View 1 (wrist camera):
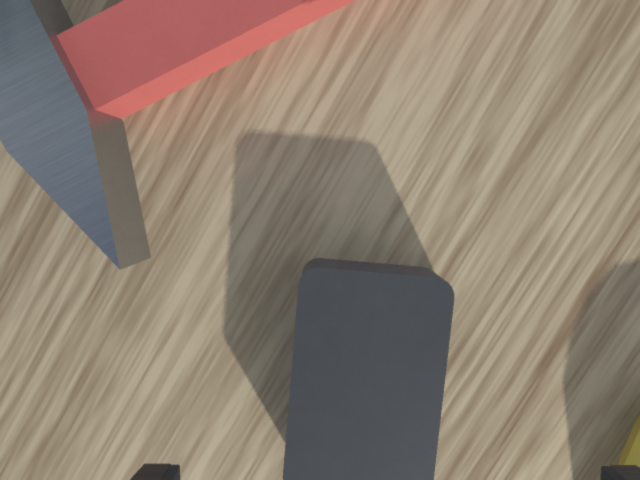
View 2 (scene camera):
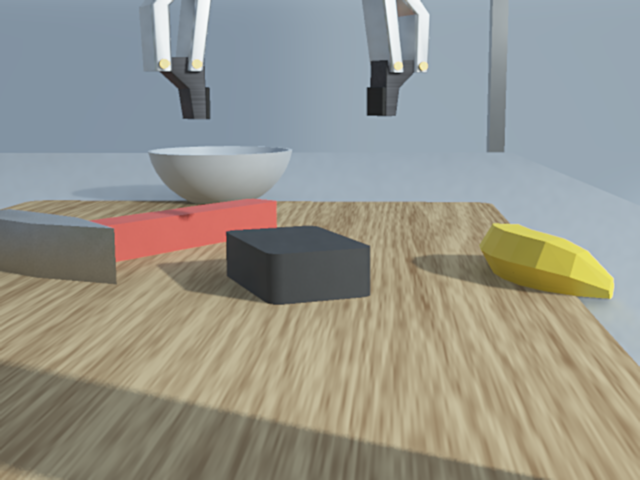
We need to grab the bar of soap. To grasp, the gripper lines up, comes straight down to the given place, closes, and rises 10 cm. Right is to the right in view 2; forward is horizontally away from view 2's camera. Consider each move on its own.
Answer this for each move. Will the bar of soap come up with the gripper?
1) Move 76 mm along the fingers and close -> Yes
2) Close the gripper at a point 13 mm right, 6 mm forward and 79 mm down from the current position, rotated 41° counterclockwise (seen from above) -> No
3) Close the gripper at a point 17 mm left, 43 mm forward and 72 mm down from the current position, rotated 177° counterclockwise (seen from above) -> No
